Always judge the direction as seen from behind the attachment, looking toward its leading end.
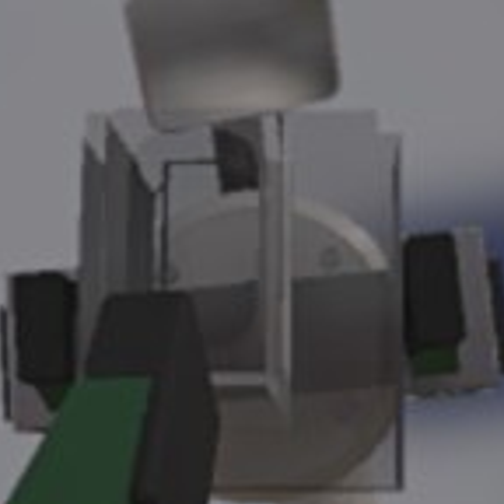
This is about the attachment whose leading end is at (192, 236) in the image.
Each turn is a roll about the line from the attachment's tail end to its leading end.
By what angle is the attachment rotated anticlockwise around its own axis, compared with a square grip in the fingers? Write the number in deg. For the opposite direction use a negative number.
6
